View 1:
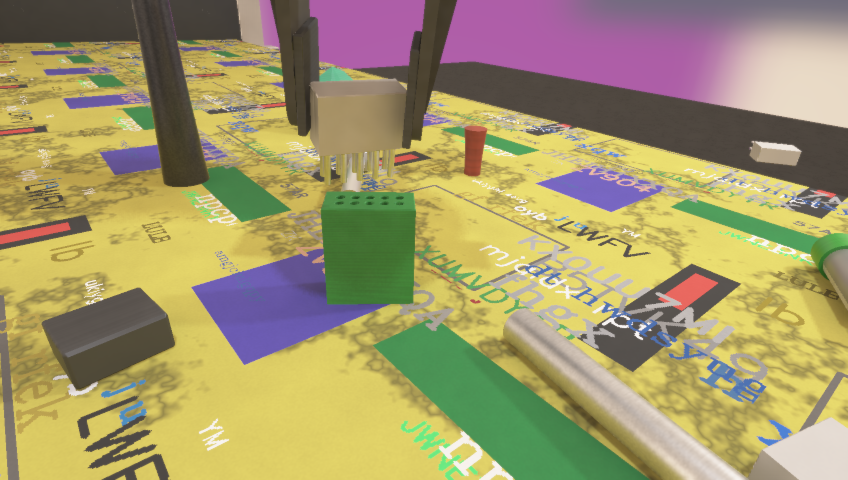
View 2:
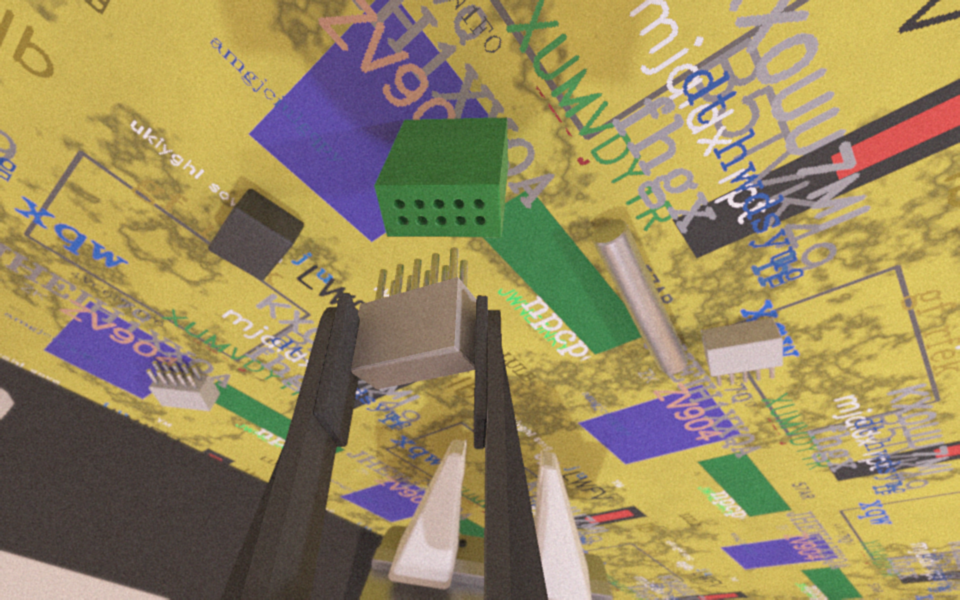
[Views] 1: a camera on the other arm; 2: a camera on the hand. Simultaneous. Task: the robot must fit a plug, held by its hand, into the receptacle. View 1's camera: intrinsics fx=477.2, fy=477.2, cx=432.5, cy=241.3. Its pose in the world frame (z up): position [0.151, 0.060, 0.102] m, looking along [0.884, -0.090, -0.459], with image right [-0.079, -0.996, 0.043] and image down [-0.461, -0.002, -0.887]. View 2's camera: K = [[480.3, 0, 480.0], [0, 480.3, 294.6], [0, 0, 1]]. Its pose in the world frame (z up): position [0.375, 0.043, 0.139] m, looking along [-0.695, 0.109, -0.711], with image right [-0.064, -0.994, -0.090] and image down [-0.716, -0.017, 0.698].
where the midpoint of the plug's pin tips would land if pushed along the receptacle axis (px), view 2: (430, 238)
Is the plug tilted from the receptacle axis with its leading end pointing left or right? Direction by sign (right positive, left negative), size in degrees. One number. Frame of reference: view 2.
-7
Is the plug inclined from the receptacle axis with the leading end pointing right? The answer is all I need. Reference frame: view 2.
no
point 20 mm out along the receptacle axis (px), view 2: (426, 264)
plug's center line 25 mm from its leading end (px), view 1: (359, 99)
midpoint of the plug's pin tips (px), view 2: (423, 266)
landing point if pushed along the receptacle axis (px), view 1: (358, 209)
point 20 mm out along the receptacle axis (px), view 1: (368, 143)
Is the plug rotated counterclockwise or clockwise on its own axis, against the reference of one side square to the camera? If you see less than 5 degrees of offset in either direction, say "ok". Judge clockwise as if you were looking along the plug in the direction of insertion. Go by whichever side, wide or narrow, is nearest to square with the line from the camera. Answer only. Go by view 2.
counterclockwise
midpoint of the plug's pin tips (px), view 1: (357, 175)
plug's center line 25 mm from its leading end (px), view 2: (414, 355)
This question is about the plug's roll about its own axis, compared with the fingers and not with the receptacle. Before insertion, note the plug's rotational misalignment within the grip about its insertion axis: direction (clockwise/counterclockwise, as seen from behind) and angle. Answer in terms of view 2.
Counterclockwise, 26°
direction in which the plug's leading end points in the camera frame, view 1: [-0.12, 0.78, 0.61]
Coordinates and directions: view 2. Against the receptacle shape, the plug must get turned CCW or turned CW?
CW
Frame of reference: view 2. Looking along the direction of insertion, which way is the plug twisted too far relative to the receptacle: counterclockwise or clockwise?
counterclockwise
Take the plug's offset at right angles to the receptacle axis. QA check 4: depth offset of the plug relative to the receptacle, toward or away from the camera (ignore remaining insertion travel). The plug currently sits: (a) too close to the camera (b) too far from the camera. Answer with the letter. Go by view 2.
b
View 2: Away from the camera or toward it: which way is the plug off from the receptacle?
away
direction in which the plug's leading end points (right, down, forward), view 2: [0.01, -0.82, 0.57]
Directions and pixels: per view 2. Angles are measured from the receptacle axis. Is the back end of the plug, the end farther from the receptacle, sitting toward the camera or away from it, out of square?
Away from it
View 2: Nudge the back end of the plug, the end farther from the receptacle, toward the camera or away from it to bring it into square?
Toward the camera
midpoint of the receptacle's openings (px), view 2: (439, 213)
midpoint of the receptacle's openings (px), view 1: (369, 200)
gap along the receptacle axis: 11.7 mm
